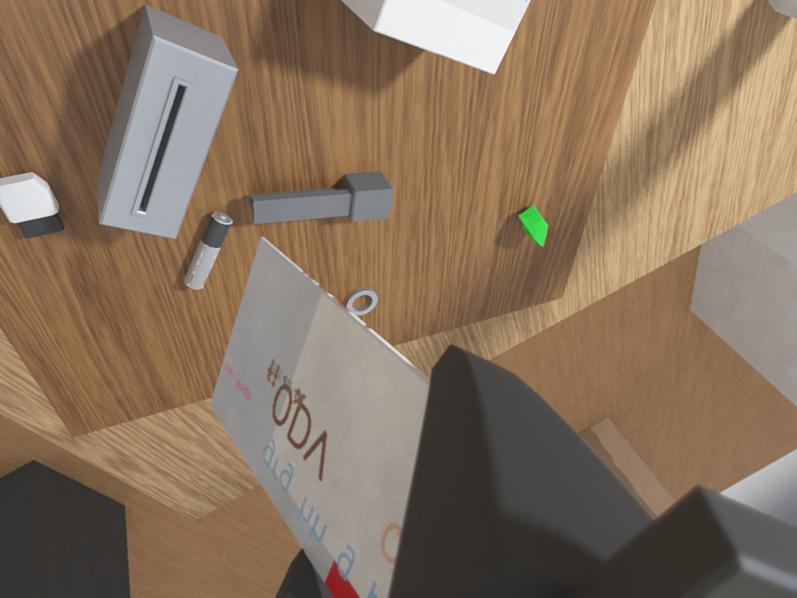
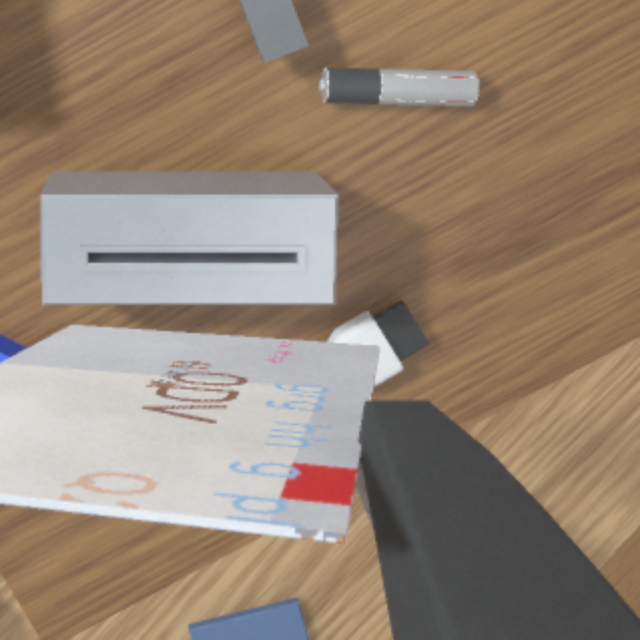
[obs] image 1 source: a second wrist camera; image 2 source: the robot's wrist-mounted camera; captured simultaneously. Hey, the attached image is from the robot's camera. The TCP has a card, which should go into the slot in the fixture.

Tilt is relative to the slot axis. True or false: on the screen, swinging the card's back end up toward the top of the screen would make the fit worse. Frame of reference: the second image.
True

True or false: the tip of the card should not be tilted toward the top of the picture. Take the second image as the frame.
False

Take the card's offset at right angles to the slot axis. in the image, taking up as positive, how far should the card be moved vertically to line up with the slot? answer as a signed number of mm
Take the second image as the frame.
-11.3 mm

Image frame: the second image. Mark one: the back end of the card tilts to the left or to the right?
left
